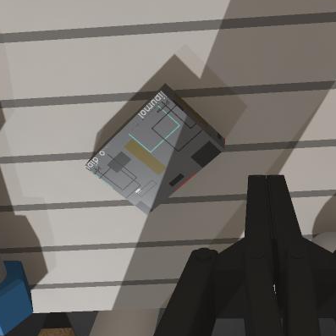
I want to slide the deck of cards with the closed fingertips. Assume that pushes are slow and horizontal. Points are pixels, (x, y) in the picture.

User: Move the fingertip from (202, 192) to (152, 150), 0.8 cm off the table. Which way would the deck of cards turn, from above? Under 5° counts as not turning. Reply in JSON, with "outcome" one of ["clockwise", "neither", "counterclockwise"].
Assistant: {"outcome": "neither"}
